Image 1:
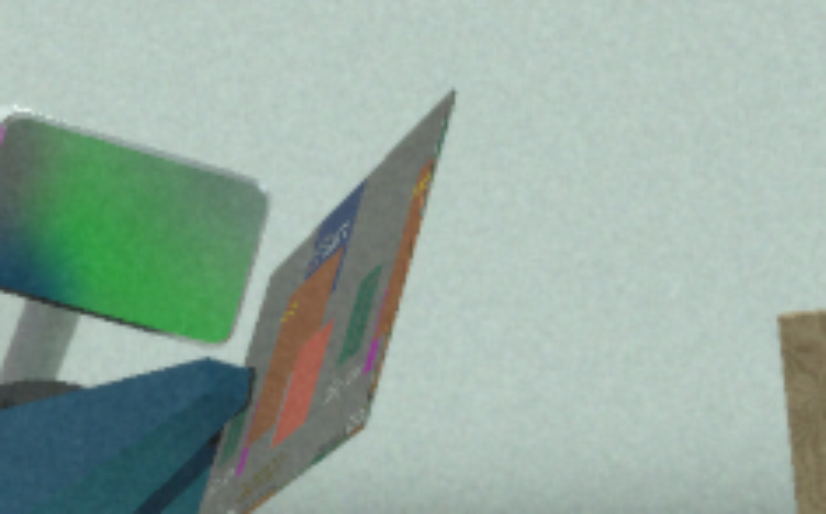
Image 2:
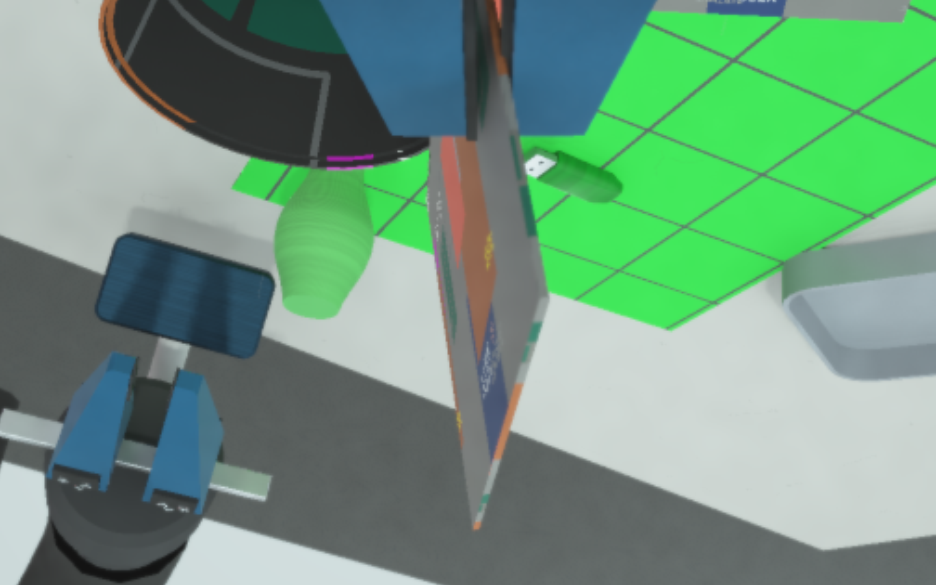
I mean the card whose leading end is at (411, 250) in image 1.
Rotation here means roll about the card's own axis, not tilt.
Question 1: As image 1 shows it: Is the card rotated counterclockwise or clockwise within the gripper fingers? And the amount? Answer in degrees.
clockwise, 8°
